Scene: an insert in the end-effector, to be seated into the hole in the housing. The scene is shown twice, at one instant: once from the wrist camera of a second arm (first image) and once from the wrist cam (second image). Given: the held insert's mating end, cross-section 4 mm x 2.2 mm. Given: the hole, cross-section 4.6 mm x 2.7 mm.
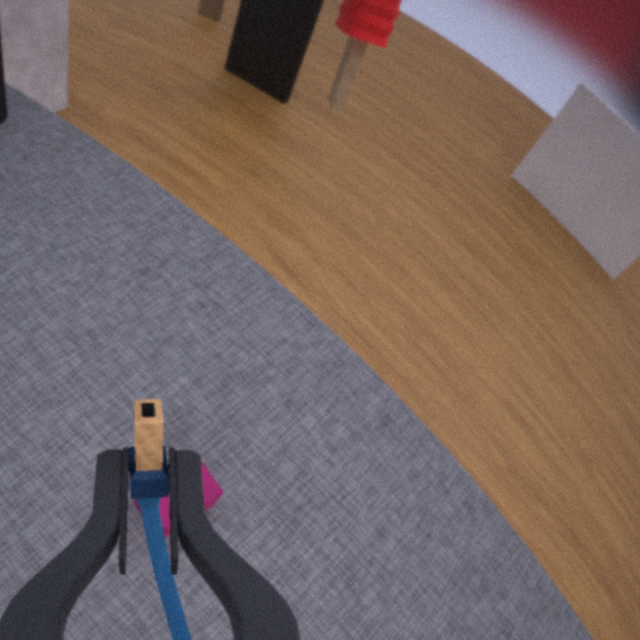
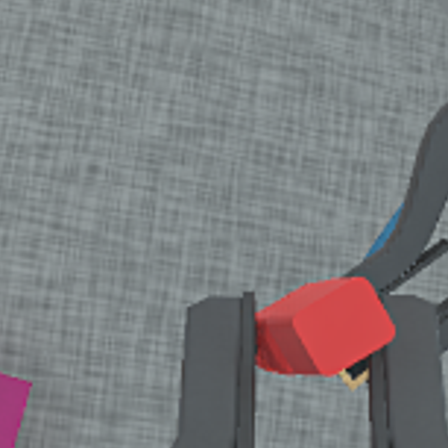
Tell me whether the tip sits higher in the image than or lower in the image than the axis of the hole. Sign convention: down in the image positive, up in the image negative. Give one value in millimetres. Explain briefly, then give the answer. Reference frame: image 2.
Tip at (271, 327), hole at (358, 367)
Gap along the axis ≈ 62.9 mm
Pushed straight in, it lands at (252, 249)
Its miss has a component of 120.6 px up in the image
Scale that way ≈ 5.44 px/mm
Offset = 120.6 / 5.44 = 22.2 mm
Final answer: -22.2
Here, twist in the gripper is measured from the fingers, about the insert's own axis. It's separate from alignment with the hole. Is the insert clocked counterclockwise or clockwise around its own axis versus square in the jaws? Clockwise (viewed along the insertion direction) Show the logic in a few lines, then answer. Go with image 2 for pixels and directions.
Across its tip, its midline runs from (268, 322) to (274, 333)
Square in the fingers, that would run from (271, 321) to (271, 334)
So it's rolled about 30° counterclockwise
Final answer: counterclockwise
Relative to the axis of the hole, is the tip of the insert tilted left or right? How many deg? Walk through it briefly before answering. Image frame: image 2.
Tip at (271, 327)
30 mm back along its center line: (322, 327)
If it were straight, that would be at (287, 394)
The difference has a component of 36.9 px right
At about 9.93 px/mm, that's 36.9 / 9.93 = 3.7 mm
Its back end leans asin(3.7 / 30) = 7° that way, so its tip points left
Final answer: 7° left
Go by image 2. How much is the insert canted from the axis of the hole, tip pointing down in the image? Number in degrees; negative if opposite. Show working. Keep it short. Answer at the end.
Tip at (271, 327)
30 mm back along its center line: (322, 327)
If it were straight, that would be at (287, 394)
The difference has a component of 64.0 px up in the image
At about 9.7 px/mm, that's 64.0 / 9.7 = 6.6 mm
Its back end leans asin(6.6 / 30) = 13° that way, so its tip points down in the image
Final answer: 13
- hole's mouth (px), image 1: (148, 409)
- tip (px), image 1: (334, 107)
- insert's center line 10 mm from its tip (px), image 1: (353, 53)
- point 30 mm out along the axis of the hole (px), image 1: (148, 280)
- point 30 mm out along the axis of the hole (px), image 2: (382, 415)
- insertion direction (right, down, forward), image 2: [-0.10, -0.27, 0.96]
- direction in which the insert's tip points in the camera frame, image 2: [-0.22, -0.05, 0.97]
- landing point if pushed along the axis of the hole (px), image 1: (281, 402)
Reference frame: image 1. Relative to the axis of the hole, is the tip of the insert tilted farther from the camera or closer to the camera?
farther
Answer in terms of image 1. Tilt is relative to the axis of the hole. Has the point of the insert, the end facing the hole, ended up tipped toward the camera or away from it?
Away from it
